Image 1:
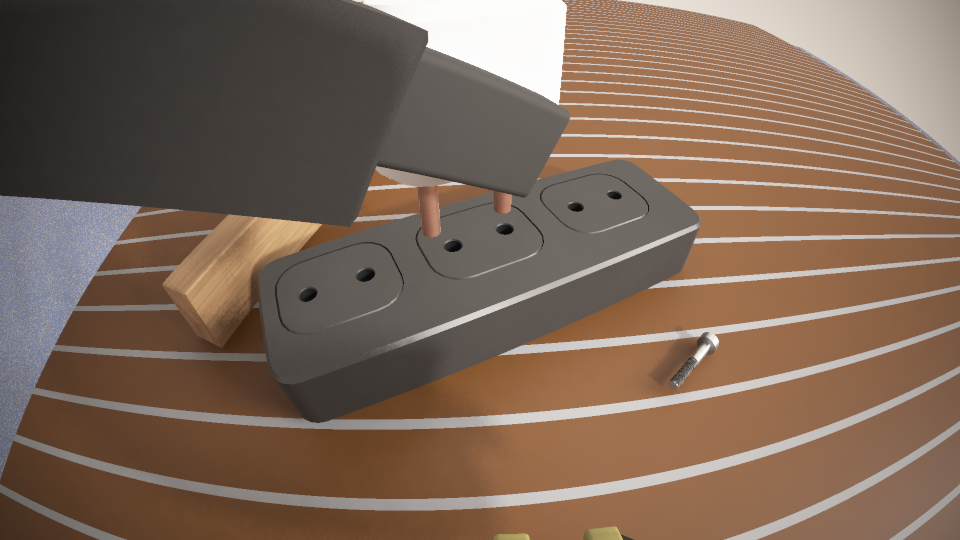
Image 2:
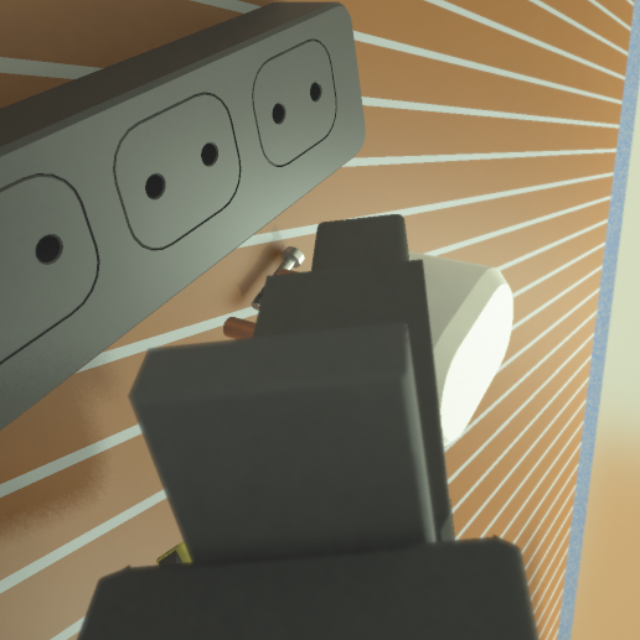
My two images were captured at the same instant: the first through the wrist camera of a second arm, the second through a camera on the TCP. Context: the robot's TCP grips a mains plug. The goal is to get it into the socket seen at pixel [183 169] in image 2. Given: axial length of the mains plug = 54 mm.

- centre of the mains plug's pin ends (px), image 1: [468, 221]
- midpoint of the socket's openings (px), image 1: [479, 236]
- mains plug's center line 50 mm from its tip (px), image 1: [462, 9]
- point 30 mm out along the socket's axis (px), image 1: [478, 157]
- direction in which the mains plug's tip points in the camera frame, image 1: [0.01, 0.71, 0.70]
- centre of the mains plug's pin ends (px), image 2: [255, 300]
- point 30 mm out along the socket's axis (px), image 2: [283, 184]
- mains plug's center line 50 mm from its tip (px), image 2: [463, 353]
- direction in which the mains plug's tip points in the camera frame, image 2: [-0.87, -0.13, 0.48]
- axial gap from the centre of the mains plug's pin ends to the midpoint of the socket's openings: 27.5 mm
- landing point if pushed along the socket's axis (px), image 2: [165, 278]
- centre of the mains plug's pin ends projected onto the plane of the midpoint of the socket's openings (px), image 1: [470, 297]
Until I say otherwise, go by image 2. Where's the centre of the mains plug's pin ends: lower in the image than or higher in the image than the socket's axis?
lower
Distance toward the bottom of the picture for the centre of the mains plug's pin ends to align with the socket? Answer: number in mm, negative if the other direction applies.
-26.4
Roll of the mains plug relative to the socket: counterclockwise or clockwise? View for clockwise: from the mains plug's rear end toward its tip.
counterclockwise
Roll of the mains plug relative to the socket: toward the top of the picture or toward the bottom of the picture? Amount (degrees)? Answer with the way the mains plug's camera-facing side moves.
down, 2°
